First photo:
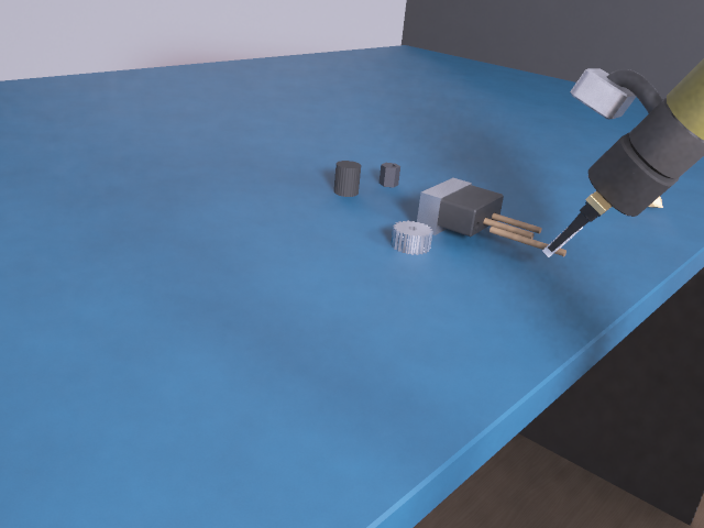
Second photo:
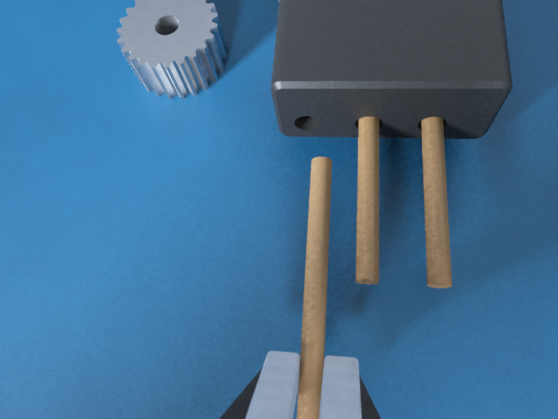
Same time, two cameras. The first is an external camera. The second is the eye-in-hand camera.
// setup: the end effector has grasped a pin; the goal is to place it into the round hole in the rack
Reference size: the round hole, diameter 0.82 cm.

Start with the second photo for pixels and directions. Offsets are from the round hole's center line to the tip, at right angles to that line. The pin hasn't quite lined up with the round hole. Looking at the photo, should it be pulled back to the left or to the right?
It should be pulled back to the left.

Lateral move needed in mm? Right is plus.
-5 mm

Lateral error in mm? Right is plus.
5 mm
